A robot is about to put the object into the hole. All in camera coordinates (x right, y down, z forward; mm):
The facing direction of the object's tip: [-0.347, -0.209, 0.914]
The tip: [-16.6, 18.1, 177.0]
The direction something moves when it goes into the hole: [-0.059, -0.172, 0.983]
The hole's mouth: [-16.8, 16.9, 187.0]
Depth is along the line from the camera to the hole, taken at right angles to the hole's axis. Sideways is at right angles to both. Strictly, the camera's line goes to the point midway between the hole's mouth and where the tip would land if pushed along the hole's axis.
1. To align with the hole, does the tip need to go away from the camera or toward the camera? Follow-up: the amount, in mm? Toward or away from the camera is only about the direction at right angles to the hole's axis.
Away, 0.5 mm
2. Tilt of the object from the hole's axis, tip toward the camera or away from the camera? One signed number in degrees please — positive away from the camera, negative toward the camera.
-1
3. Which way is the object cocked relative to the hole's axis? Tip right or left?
Left
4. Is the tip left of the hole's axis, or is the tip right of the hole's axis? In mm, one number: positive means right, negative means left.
-0.5
